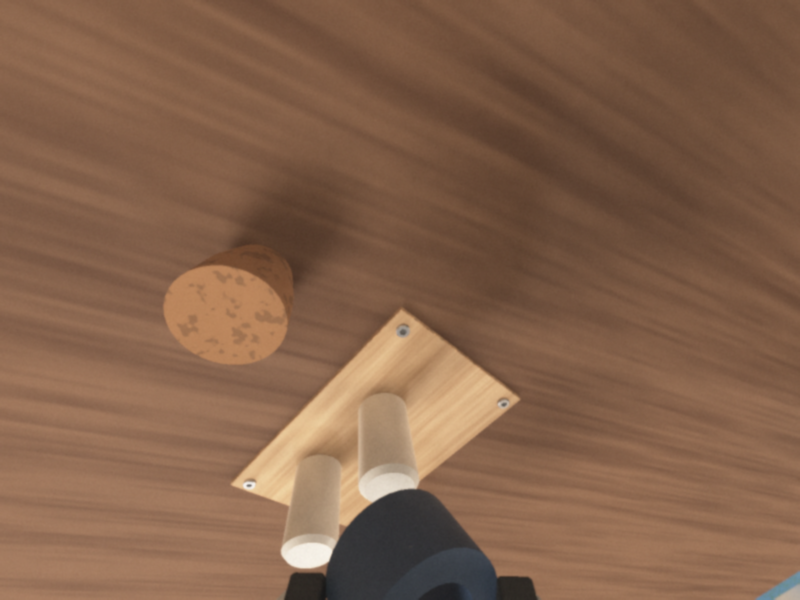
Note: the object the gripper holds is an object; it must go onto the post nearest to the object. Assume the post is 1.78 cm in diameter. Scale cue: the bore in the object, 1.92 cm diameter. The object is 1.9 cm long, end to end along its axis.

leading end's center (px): (392, 554)
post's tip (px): (389, 489)
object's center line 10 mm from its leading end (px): (411, 592)
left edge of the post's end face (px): (364, 493)
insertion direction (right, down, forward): [-0.13, -0.44, 0.89]
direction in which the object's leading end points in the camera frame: [-0.45, -0.09, 0.89]
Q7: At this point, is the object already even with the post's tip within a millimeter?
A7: no
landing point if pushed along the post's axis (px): (386, 488)
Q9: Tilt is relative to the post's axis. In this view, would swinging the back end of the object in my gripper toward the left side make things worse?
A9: No
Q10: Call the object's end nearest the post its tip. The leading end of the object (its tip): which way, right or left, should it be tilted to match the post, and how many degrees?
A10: Right, 20°
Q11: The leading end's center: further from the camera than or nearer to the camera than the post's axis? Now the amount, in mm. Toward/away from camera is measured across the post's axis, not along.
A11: nearer, 0.8 mm
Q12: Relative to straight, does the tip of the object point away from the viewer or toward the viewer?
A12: away
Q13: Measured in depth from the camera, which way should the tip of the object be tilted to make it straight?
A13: Toward the camera
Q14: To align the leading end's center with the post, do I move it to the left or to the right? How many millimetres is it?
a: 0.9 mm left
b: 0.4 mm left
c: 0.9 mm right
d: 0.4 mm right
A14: c
